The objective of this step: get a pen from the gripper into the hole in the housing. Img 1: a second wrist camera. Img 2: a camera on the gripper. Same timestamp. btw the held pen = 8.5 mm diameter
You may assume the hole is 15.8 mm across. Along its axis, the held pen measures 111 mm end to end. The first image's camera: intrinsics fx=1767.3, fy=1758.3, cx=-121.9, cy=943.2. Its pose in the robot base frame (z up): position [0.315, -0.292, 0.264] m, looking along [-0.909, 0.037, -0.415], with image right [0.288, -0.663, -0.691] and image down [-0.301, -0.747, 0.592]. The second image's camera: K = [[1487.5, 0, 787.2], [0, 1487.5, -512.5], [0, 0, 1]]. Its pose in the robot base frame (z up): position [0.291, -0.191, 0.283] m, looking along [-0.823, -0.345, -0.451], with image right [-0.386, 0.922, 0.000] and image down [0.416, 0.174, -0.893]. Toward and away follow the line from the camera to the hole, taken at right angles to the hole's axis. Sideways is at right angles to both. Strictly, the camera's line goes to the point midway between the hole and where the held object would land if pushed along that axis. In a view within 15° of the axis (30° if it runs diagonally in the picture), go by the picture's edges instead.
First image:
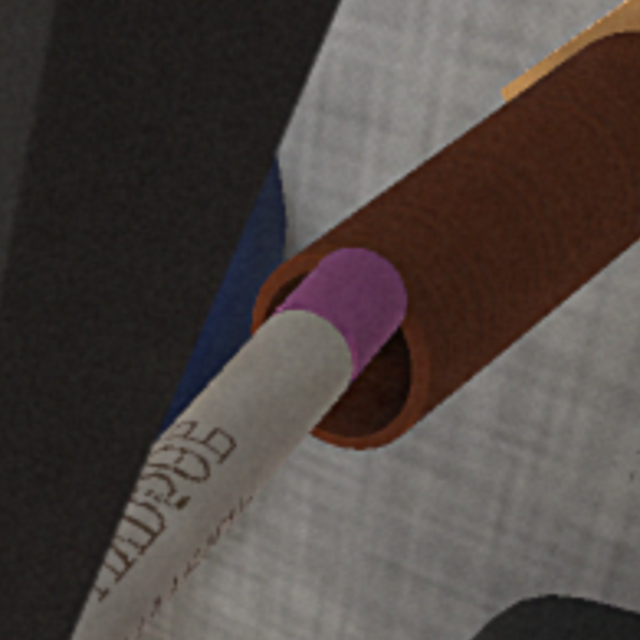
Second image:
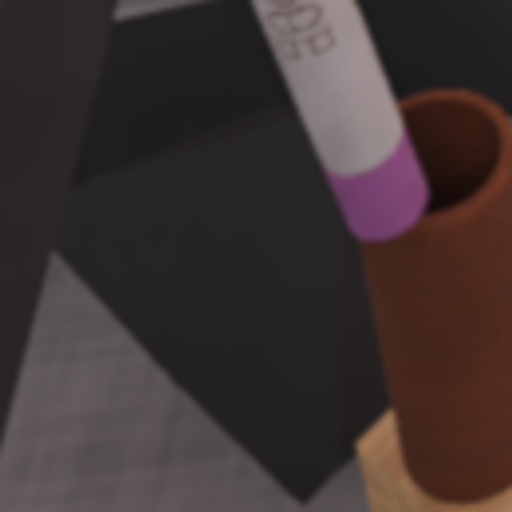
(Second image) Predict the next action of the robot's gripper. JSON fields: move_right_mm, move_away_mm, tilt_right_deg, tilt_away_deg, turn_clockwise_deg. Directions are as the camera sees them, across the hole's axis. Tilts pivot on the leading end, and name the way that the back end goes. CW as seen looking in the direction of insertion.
{"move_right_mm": 5.3, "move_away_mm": 7.9, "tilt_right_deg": 8, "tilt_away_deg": -4, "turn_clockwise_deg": 0}
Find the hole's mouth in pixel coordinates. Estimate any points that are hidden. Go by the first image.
(335, 356)
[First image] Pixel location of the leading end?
(363, 289)
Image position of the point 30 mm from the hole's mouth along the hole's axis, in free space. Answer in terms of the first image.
(123, 520)
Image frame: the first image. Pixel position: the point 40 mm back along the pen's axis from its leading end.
(124, 562)
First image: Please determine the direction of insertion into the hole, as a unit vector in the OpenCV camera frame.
[0.69, -0.59, 0.41]
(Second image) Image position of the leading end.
(390, 211)
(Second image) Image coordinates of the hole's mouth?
(432, 154)
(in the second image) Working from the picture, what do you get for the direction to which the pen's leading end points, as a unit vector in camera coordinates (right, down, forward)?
[0.16, 0.89, 0.44]
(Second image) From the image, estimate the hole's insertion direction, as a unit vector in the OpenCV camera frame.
[0.00, 0.89, 0.45]
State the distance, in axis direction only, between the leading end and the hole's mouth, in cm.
0.2 cm
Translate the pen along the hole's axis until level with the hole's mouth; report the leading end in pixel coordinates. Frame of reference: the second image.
(393, 226)
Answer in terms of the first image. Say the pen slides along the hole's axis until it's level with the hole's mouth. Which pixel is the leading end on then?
(380, 276)
